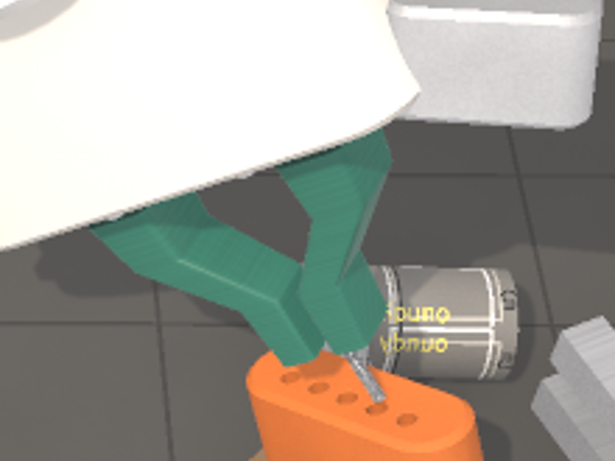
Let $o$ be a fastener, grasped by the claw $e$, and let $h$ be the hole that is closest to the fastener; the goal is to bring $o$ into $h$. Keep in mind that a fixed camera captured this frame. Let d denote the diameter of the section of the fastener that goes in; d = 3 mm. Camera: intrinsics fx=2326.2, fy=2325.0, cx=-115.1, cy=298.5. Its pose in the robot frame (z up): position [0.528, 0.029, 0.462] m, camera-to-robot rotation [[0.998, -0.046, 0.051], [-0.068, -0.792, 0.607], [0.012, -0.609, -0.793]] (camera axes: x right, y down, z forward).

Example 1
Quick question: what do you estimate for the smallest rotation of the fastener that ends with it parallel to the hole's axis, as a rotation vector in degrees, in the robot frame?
[11, 16, -3]
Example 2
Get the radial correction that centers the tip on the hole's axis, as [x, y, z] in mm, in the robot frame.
[-1.2, -1.2, 0.1]
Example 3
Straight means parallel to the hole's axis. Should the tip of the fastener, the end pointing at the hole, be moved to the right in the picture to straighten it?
No
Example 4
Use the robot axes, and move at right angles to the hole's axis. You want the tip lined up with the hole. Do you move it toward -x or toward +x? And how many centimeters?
-x, 0.1 cm
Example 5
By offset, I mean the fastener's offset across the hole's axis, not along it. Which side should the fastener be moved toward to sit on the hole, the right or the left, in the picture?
left
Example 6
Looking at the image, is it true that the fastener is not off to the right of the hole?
No
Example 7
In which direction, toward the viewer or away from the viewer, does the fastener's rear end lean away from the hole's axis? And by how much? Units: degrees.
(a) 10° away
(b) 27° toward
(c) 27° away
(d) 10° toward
a
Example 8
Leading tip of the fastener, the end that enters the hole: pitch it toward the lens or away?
Away
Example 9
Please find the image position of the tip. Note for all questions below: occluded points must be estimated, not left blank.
[379, 398]
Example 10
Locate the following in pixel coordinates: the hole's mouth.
[376, 407]
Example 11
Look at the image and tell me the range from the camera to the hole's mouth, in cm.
51.3 cm
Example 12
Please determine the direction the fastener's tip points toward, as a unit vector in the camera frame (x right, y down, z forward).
[0.55, 0.78, 0.30]
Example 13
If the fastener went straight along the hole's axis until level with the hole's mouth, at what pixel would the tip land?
[380, 403]
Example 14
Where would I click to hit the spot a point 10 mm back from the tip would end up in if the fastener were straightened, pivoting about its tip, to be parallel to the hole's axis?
[371, 362]
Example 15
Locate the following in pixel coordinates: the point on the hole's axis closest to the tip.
[375, 403]
